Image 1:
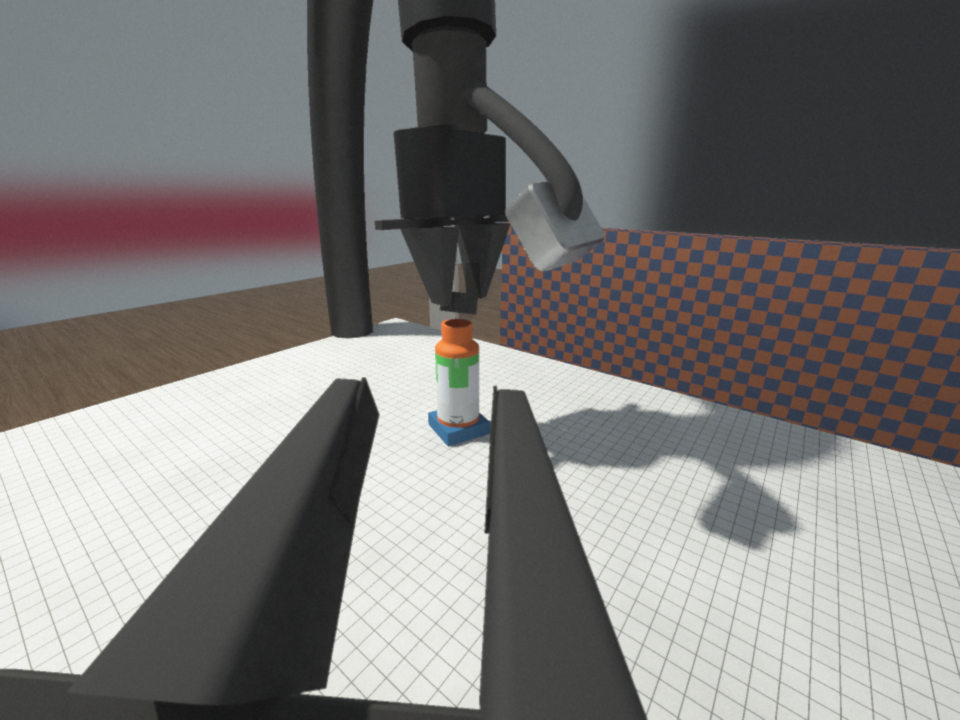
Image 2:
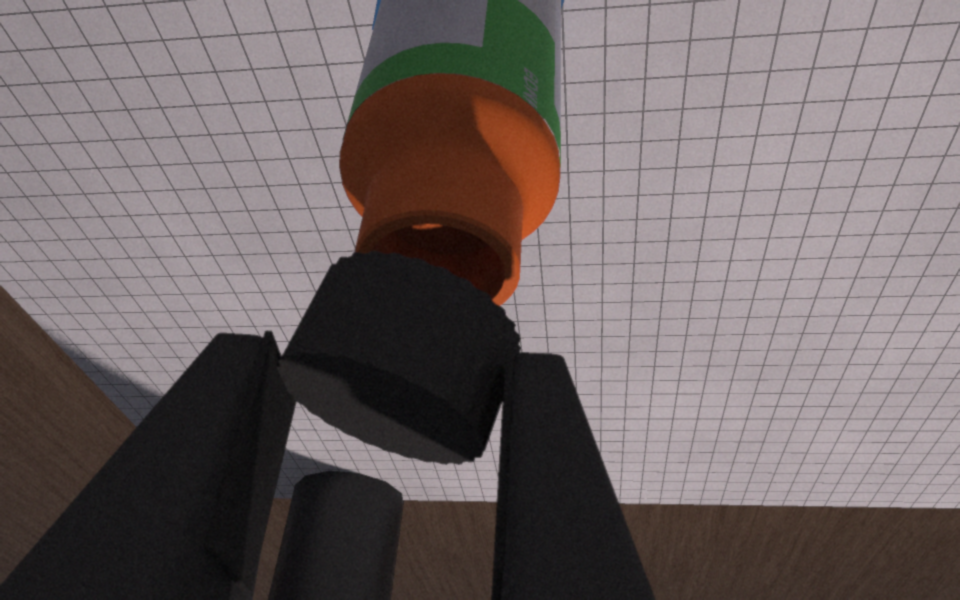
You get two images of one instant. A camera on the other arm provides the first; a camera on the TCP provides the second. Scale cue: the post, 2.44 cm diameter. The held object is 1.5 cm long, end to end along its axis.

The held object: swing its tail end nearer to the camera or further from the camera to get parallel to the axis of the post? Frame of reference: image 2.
nearer

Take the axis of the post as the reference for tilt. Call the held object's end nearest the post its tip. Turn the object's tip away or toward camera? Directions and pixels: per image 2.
away
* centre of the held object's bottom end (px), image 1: (457, 312)
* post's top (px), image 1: (456, 322)
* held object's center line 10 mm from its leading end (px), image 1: (459, 299)
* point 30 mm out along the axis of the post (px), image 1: (456, 285)
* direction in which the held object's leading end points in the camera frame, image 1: [-0.11, 0.99, 0.12]
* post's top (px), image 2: (436, 272)
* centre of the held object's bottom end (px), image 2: (422, 317)
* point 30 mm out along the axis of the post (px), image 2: (411, 460)
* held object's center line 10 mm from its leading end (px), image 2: (395, 378)
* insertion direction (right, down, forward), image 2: [0.07, -0.78, 0.62]
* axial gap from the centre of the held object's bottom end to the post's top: 8.3 mm
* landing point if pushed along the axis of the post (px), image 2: (428, 272)
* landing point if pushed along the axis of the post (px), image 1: (458, 322)

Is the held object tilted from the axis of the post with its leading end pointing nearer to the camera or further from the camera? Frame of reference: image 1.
nearer

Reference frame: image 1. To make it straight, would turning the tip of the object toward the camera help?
No
